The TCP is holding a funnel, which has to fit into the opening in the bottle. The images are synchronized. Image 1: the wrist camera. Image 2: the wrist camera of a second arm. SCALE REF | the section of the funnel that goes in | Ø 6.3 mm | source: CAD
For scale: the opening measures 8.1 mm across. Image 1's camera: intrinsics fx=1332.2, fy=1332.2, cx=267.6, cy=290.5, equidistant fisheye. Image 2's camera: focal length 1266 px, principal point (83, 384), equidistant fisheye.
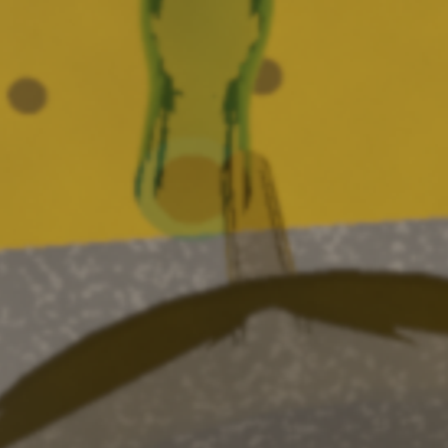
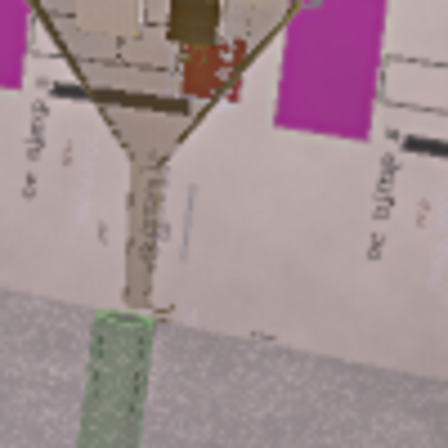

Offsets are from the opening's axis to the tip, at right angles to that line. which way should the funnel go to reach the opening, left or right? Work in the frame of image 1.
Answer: left
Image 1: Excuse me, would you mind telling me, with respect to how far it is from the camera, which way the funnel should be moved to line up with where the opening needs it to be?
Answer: Farther from the camera
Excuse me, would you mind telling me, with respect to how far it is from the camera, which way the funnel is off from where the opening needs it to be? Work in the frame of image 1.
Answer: Too near the camera
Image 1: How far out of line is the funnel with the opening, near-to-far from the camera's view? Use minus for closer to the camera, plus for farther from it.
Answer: -4.3 mm
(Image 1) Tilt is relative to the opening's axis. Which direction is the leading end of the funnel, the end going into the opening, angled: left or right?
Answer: left
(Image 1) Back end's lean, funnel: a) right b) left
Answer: a
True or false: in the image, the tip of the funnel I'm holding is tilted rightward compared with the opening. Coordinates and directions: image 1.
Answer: False
